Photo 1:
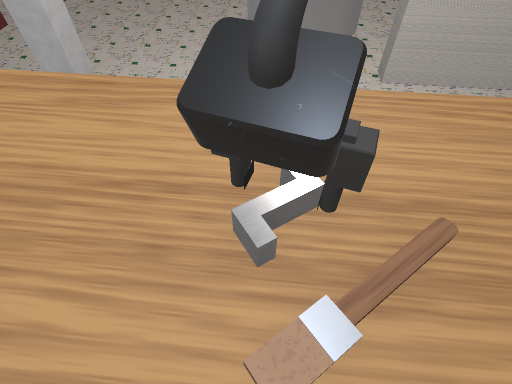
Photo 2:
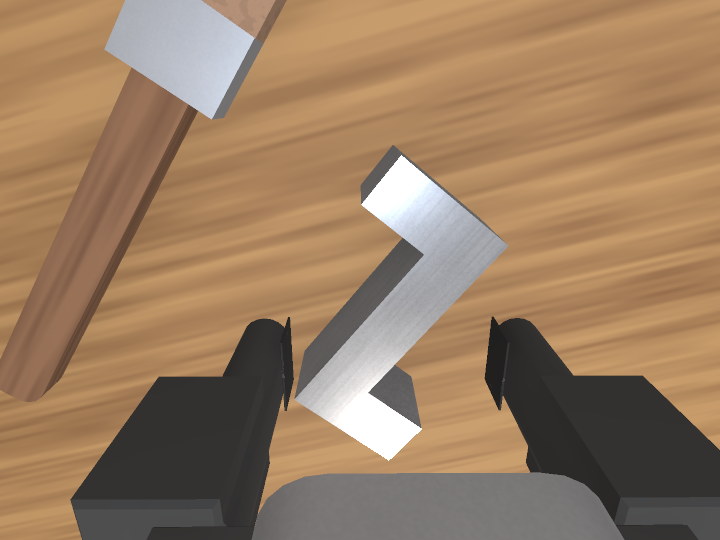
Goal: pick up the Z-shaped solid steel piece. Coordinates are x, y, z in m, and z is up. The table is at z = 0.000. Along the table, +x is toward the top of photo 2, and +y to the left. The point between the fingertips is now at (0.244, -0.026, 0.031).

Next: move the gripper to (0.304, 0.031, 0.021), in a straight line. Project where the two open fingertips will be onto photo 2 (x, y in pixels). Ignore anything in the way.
(87, 148) and (301, 148)

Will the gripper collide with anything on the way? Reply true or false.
true
